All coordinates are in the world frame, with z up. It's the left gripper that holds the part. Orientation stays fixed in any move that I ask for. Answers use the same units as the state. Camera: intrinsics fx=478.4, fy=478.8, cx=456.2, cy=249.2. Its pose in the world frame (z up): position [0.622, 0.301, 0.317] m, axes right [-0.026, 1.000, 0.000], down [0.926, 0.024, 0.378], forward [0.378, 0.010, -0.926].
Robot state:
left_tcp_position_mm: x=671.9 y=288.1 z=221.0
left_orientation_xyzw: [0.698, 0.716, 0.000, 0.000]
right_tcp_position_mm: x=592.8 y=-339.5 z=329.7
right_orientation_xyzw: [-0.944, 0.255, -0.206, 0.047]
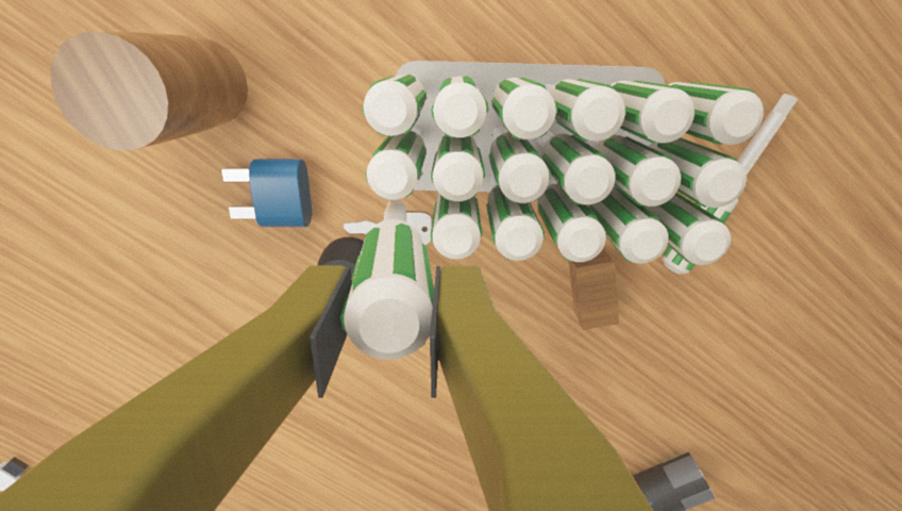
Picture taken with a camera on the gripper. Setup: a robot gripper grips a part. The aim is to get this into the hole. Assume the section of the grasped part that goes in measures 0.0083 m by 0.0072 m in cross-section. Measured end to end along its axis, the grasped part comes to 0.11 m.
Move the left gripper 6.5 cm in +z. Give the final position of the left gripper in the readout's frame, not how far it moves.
x=671.9 y=288.1 z=286.0

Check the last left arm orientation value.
[0.698, 0.716, 0.000, 0.000]

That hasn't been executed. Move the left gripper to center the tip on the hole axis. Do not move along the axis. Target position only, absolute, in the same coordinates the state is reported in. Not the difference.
x=674.5 y=290.1 z=221.0
